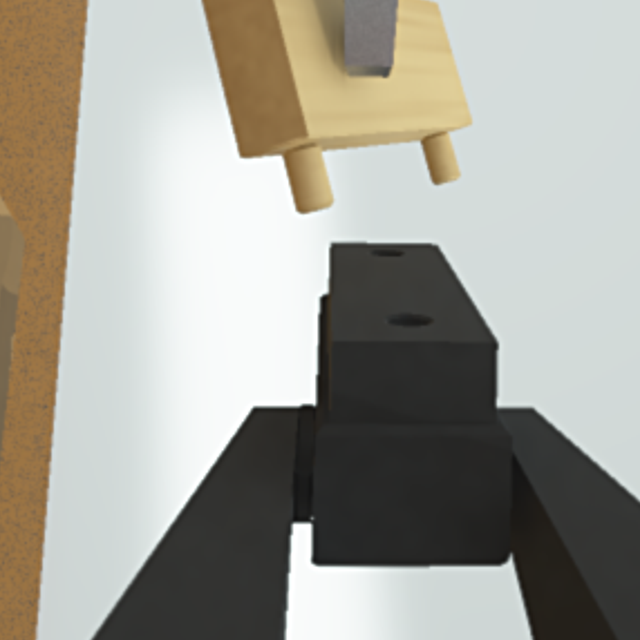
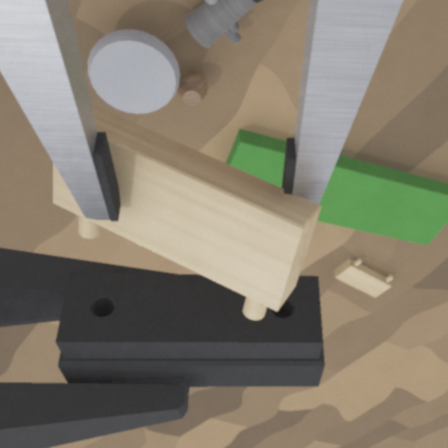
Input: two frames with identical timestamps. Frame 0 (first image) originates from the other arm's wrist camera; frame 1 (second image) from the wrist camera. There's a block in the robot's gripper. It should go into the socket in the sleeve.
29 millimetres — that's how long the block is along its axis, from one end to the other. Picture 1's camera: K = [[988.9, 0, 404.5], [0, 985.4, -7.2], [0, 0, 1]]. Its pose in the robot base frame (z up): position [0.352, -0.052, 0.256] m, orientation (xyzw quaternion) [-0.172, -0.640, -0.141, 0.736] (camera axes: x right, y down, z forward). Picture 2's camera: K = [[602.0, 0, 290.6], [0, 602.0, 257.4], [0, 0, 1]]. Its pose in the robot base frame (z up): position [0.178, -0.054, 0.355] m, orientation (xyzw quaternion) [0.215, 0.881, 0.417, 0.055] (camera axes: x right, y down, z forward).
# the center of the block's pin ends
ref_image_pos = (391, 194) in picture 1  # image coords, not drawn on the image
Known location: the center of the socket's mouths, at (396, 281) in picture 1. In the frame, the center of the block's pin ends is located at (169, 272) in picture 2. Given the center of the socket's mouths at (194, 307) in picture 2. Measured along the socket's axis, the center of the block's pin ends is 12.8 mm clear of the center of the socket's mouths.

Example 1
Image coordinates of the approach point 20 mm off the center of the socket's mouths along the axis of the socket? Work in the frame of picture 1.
(400, 140)

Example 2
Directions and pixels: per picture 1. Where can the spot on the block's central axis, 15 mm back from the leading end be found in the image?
(363, 91)

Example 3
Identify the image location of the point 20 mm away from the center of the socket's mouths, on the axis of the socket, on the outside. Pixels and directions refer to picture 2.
(189, 260)

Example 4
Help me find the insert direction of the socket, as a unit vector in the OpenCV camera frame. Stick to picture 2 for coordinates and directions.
[-0.08, 0.56, 0.82]

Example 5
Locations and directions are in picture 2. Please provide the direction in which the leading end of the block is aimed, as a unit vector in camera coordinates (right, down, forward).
[-0.23, 0.76, 0.60]

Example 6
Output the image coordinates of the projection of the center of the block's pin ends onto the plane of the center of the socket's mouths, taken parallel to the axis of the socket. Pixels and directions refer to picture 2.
(173, 301)

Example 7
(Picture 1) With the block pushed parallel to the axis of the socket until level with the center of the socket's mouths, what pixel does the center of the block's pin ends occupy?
(388, 289)

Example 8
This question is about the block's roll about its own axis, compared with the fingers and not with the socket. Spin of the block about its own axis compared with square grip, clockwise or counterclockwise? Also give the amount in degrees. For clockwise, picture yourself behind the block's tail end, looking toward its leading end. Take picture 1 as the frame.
27° clockwise

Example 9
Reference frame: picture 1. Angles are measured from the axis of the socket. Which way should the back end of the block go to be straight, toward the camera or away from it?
Toward the camera, by 9°.

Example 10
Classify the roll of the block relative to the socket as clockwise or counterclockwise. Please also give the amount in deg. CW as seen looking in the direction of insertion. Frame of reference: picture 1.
28° clockwise

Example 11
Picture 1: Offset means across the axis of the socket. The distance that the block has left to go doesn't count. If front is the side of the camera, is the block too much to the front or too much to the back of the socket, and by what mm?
Too much to the front, 5 mm.

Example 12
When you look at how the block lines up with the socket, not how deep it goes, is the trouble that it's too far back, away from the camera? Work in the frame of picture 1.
No

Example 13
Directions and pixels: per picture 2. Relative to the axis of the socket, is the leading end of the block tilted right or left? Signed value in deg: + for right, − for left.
-13
